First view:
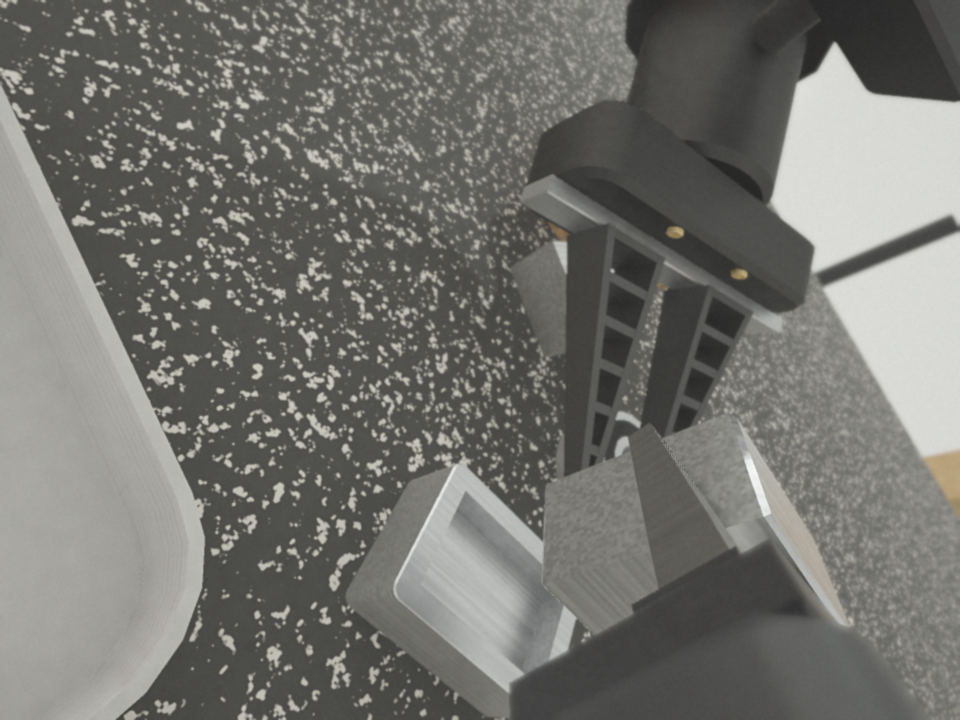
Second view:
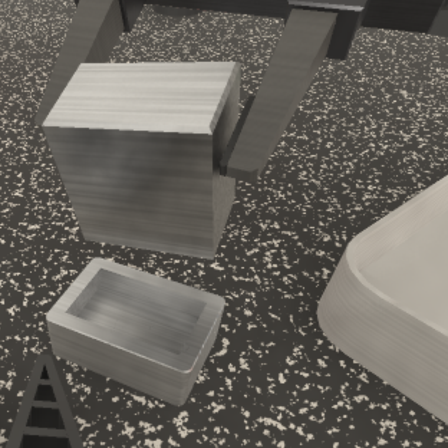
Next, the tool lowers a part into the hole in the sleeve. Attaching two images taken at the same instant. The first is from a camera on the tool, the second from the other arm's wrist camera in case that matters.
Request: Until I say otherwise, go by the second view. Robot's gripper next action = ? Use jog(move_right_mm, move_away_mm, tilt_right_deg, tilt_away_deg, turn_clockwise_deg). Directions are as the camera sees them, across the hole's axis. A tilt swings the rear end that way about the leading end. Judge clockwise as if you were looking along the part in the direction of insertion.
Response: jog(-5.9, -4.0, 10, 11, 5)

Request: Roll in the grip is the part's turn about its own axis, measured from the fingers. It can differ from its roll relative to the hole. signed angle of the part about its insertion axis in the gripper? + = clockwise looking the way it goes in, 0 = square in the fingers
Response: -5°

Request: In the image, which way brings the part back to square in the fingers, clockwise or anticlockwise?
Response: clockwise

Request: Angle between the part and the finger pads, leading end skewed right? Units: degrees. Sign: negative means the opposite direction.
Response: +5
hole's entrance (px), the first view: (502, 587)
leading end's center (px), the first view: (594, 586)
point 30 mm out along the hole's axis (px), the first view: (593, 575)
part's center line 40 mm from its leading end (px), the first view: (784, 531)
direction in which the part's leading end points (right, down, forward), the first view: [-0.79, 0.43, 0.43]
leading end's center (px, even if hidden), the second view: (158, 222)
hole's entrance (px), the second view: (136, 307)
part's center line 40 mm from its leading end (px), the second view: (139, 99)
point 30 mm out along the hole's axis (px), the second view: (138, 241)
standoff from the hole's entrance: 35 mm
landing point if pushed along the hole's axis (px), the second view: (152, 300)
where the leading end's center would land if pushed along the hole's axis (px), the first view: (485, 599)
